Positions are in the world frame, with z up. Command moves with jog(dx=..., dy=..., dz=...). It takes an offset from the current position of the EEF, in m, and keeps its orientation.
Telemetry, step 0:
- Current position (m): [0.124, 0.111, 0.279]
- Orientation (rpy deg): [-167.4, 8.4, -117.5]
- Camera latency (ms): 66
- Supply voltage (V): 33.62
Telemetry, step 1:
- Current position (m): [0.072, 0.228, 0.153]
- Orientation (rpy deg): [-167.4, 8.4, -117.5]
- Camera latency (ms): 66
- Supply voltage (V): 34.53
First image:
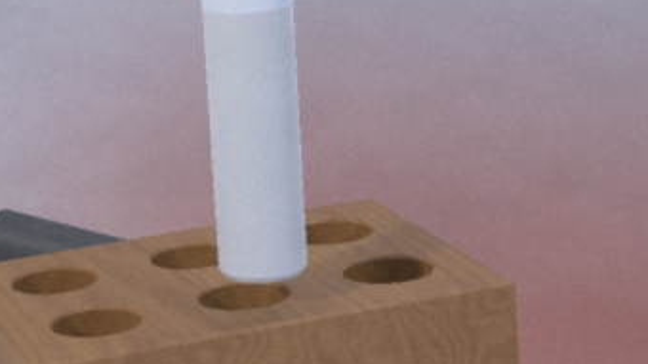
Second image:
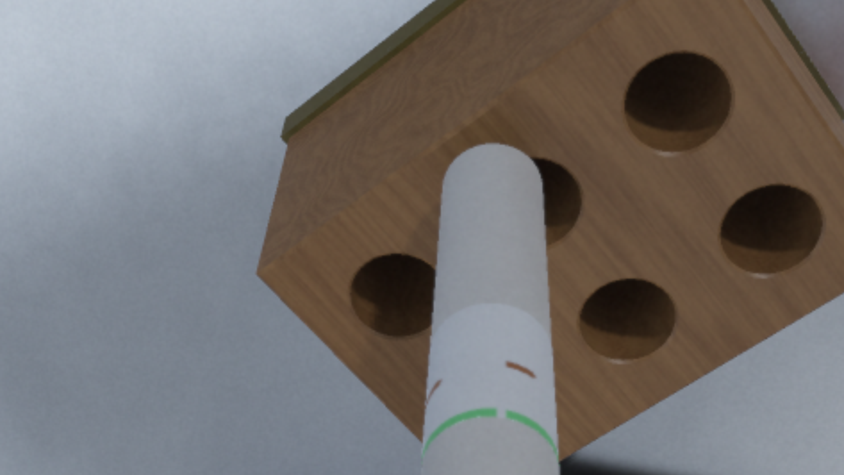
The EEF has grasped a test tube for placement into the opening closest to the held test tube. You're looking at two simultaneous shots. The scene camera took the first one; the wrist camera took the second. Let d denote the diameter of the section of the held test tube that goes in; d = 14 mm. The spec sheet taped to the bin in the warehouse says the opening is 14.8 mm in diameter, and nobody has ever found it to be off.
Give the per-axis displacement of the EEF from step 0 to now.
[-0.052, 0.117, -0.126]
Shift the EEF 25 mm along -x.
jog(dx=-0.025, dy=0.000, dz=0.000)
